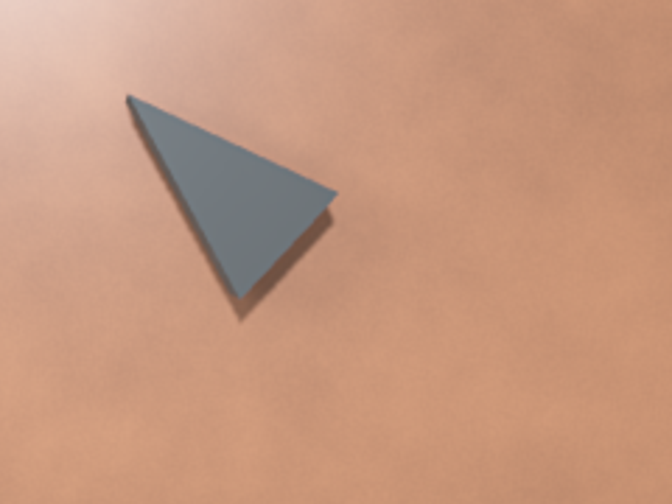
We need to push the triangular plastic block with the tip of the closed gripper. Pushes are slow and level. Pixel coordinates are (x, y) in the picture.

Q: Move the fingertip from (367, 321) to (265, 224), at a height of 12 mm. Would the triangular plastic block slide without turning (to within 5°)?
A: Yes.
